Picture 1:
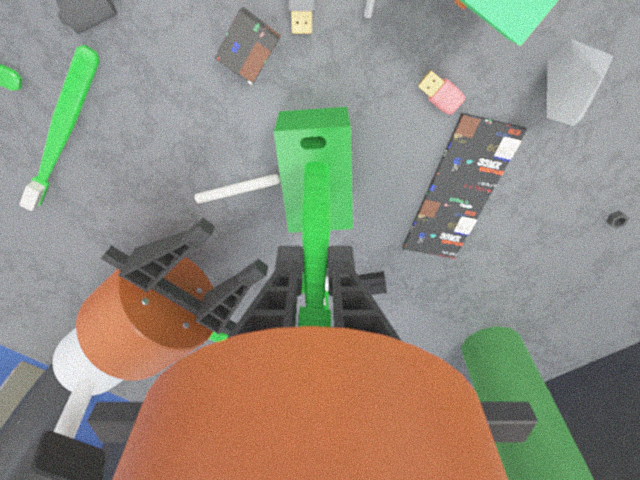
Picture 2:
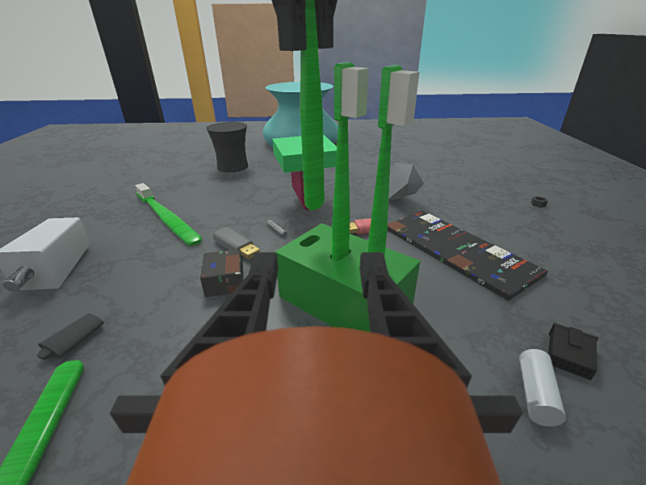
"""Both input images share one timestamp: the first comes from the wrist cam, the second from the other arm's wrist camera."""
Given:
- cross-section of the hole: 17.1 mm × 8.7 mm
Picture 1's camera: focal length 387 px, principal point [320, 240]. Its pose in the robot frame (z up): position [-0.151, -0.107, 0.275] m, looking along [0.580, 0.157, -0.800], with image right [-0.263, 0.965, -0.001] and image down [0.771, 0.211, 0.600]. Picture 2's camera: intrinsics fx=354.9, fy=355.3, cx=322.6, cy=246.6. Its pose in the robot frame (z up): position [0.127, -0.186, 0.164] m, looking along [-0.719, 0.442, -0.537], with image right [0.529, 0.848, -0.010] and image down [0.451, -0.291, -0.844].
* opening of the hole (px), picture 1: [313, 143]
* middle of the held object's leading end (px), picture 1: [316, 164]
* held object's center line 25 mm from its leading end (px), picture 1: [316, 184]
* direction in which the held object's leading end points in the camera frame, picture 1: [0.00, -0.59, 0.81]
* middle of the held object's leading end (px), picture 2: [315, 208]
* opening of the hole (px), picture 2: [309, 240]
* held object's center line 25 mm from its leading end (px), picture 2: [313, 170]
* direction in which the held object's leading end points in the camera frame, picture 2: [0.02, 0.85, 0.53]
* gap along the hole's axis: 24.8 mm
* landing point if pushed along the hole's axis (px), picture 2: [315, 240]
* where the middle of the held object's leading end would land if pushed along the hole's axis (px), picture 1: [317, 147]
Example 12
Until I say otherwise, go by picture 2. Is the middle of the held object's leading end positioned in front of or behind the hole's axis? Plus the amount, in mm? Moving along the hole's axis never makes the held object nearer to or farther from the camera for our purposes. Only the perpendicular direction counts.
0.4 mm in front
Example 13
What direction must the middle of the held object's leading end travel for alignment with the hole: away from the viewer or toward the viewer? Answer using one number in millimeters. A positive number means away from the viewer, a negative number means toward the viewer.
0.4
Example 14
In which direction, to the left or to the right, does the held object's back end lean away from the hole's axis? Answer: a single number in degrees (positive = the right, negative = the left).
-1
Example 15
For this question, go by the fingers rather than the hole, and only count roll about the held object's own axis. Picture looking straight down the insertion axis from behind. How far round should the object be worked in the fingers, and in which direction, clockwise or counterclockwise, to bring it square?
9° counterclockwise
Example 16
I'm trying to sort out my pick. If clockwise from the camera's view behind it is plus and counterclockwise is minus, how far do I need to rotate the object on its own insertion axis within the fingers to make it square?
-9°
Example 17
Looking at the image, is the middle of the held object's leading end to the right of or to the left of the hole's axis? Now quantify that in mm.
4.0 mm right
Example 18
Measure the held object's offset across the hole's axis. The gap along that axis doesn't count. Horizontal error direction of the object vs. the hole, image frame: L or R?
R
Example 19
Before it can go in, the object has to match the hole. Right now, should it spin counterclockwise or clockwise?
counterclockwise
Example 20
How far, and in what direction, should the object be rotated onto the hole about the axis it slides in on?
12 degrees counterclockwise
